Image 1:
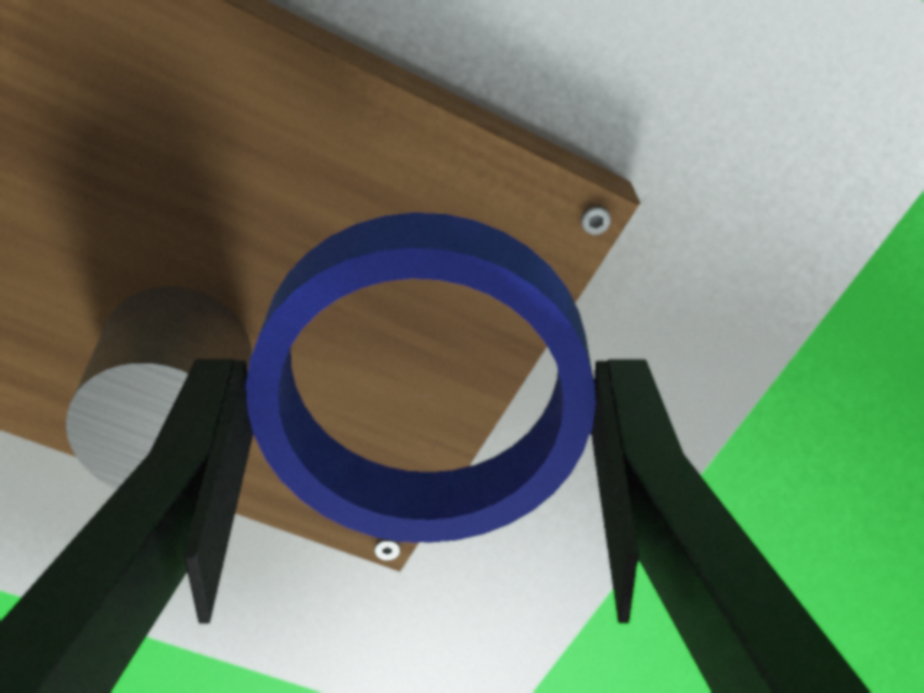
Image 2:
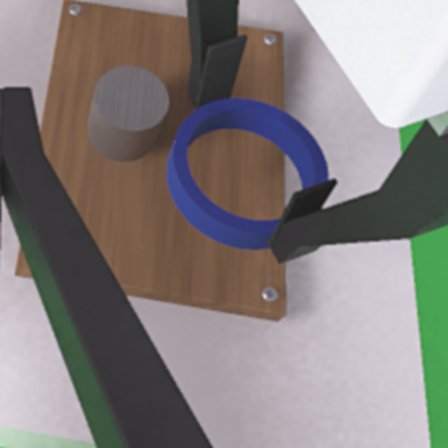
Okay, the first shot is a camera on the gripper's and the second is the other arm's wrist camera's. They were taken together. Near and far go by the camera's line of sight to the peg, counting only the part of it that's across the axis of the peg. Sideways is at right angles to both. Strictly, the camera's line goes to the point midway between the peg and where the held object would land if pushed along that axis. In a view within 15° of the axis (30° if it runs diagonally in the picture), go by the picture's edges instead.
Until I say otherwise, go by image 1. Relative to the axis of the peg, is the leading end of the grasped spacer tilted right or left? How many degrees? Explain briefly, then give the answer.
Leading end at (424, 362)
10 mm back along its center line: (421, 401)
If it were straight, that would be at (426, 403)
The difference has a component of 5.5 px left
At about 7.61 px/mm, that's 5.5 / 7.61 = 0.7 mm
Its back end leans asin(0.7 / 10) = 4° that way, so its leading end points right
Answer: 4° right
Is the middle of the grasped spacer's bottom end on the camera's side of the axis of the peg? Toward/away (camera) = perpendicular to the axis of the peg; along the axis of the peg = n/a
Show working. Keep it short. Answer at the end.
Image 1: leading end at (424, 362), peg at (151, 433)
Image 2: leading end at (240, 180), peg at (131, 97)
Let g be the gap along the axis, d the offset away from image 1's camera, and s the offset to the right in image 1
s ≈ 37.0 mm
In image 1 it looks -19.3 mm out along the axis: 0.6 g + 0.78 d - 0.14 s = -19.3
In image 2 it looks -14.8 mm out along the axis: 0.52 g - 0.36 d - 0.77 s = -14.8
Solving: g = 9.0 mm, d = -25.0 mm
Answer: yes
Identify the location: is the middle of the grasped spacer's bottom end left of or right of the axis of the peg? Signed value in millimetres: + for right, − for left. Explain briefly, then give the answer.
Leading end at (424, 362), peg at (151, 433)
Gap along the axis ≈ 9.3 mm
Pushed straight on, it lands at (422, 329)
Its miss has a component of 252.5 px right
Scale that way ≈ 6.82 px/mm
Offset = 252.5 / 6.82 = 37.0 mm
Answer: 37.0
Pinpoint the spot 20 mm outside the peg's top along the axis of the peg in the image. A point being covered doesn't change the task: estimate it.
(124, 519)
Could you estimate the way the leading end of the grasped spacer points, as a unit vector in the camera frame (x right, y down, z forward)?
[0.02, -0.49, 0.87]
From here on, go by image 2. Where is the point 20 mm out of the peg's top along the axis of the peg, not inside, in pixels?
(140, 65)
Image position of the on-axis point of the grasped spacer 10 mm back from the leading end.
(249, 164)
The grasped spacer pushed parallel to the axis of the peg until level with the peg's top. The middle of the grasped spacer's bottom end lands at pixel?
(232, 192)
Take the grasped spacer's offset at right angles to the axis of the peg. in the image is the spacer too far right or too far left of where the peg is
too far right
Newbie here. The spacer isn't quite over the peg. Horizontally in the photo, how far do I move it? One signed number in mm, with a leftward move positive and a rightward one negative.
+41.5 mm
